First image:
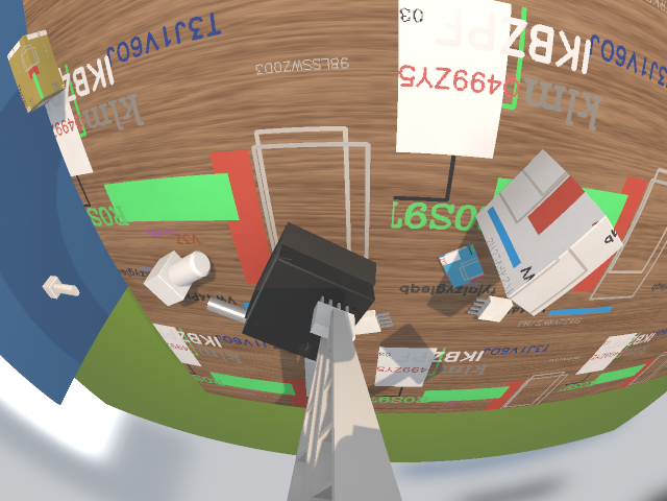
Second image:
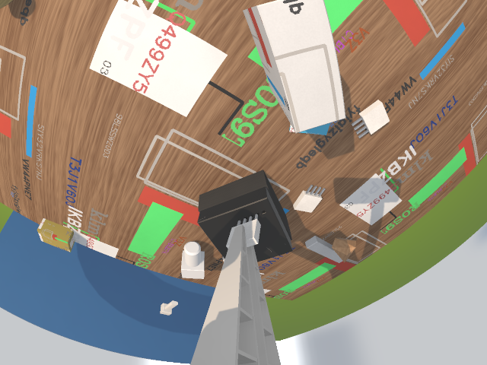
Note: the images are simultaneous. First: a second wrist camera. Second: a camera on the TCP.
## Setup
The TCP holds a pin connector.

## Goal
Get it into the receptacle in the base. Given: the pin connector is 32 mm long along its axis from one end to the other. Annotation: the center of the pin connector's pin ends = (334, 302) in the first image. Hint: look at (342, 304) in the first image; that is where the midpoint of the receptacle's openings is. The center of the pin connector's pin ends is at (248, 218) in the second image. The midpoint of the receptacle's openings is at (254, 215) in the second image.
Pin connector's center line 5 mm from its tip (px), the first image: (334, 306)
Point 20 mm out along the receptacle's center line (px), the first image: (343, 328)
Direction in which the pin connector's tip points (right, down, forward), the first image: [0.04, -0.36, 0.93]
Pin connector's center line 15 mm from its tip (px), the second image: (245, 229)
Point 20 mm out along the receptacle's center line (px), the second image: (255, 232)
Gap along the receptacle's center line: 1.0 mm
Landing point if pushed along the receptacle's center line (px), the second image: (248, 217)
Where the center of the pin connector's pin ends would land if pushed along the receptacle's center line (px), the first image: (334, 301)
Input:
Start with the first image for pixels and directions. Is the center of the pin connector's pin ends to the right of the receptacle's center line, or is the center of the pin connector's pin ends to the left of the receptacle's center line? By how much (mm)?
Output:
Left, 4.6 mm
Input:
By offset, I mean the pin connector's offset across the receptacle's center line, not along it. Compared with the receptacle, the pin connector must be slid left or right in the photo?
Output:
Right
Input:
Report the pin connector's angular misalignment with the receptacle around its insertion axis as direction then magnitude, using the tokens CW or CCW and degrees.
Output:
CCW 4
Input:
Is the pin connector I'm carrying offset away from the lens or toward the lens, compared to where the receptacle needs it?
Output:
It's offset toward the lens.
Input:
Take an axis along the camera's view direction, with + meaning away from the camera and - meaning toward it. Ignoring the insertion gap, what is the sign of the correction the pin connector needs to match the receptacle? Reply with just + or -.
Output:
+
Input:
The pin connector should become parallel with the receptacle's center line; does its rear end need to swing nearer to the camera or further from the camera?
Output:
Further
